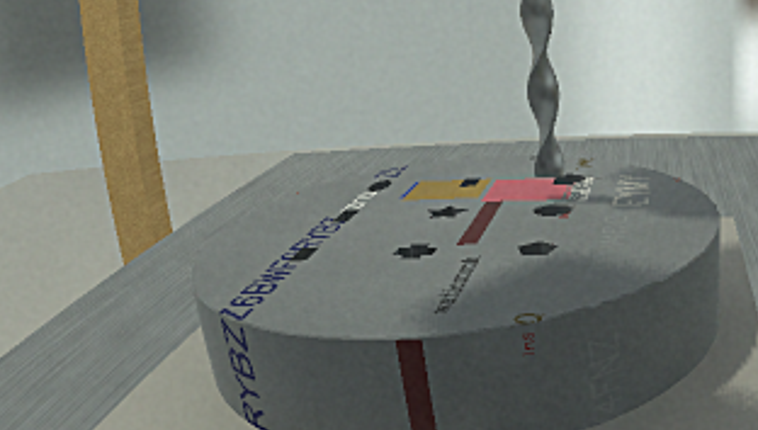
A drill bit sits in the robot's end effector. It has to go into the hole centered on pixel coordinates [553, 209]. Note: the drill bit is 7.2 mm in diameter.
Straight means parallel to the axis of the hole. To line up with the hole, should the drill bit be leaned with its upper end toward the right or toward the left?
Its upper end should be leaned toward the right.

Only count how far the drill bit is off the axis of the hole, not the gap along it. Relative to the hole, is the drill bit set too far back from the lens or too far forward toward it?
Too far back from the lens, 9.7 mm.

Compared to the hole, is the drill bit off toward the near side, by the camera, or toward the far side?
Toward the far side, 9.7 mm.

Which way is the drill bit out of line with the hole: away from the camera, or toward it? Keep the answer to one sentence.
It is out of line away from the camera.
